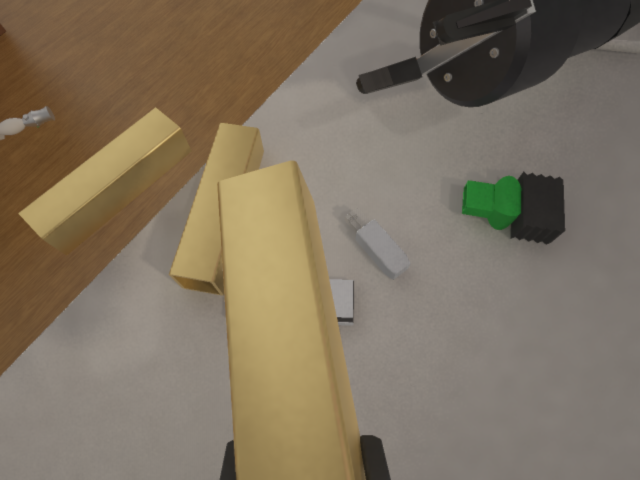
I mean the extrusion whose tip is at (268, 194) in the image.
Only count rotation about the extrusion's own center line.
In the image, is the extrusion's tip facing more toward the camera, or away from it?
Away
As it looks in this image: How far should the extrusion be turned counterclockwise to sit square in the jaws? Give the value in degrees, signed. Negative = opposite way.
-14.5
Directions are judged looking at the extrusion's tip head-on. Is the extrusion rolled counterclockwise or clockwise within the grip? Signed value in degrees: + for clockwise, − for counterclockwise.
14.5
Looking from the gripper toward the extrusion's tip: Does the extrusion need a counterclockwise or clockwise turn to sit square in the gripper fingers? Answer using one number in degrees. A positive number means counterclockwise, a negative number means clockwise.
-14.5
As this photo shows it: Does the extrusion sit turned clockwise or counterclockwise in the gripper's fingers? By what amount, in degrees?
Counterclockwise, 14.5°
